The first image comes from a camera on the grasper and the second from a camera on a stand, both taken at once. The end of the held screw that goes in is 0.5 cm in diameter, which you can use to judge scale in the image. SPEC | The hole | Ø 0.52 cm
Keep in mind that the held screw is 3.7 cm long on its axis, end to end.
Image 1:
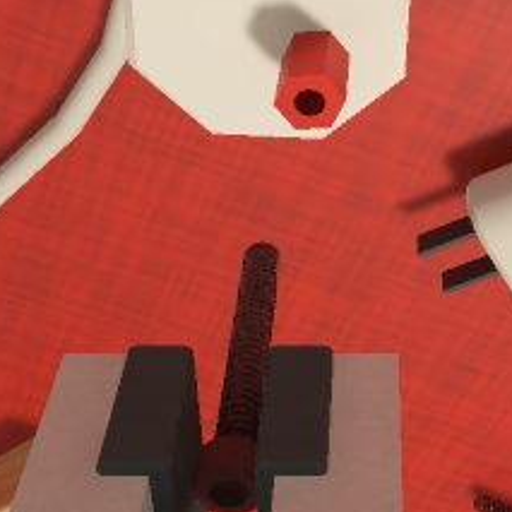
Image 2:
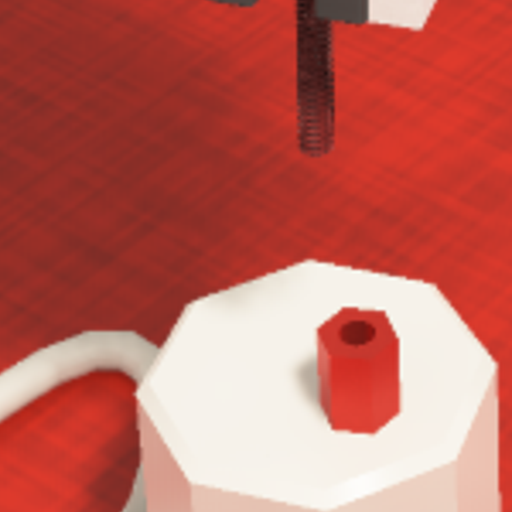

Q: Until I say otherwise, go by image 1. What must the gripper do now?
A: Tilt the held screw's back end 2.5 degrees farther from the camera, pivoting on its leading end. Move the held screw 3.4 mm right and 2.4 mm closer to the camera. Then slide it straight in.
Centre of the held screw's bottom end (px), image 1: [262, 255]
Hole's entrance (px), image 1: [309, 102]
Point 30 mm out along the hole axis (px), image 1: [292, 227]
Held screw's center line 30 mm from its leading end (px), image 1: [236, 436]
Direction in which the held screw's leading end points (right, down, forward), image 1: [0.00, -0.46, 0.89]
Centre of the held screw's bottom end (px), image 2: [316, 146]
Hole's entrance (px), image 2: [356, 333]
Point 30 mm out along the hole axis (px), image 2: [348, 162]
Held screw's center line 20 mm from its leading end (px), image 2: [314, 21]
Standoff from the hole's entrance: 33.4 mm
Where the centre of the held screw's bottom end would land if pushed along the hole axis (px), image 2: [327, 337]
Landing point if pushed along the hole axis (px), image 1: [286, 112]
